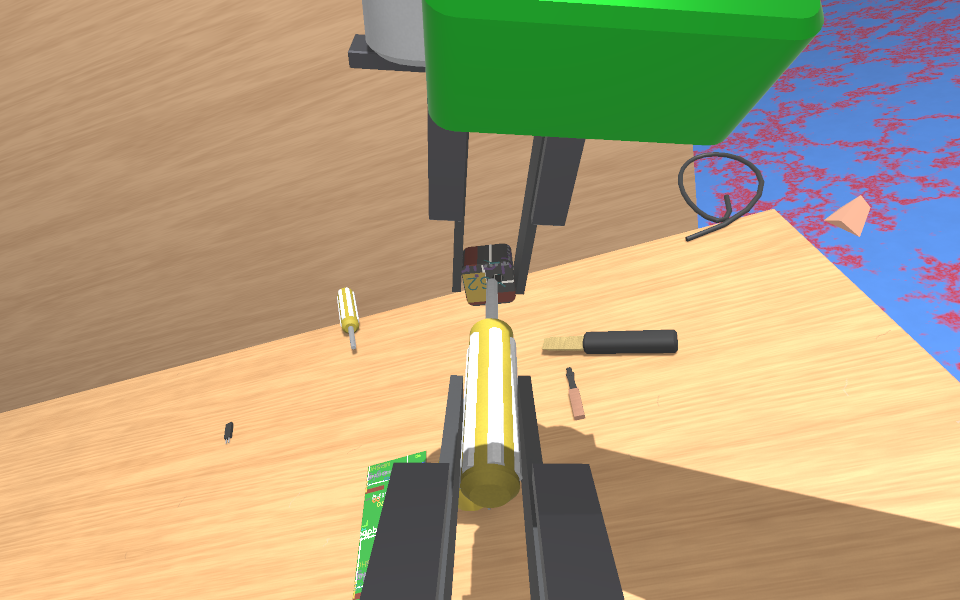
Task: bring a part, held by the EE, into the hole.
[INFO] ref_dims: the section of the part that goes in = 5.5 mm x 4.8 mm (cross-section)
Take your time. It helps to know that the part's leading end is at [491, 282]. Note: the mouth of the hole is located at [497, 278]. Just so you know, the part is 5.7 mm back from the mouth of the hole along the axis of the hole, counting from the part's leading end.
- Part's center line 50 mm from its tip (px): [491, 352]
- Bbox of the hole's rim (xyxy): [491, 274, 503, 283]
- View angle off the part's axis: 34°
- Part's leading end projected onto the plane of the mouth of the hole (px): [491, 275]
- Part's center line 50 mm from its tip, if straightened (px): [492, 358]

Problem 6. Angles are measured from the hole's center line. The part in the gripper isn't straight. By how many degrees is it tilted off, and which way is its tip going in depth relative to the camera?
4°, tip away from the camera

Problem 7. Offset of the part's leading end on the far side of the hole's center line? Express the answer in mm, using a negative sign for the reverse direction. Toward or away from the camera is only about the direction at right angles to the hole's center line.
-2
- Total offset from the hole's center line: 4 mm
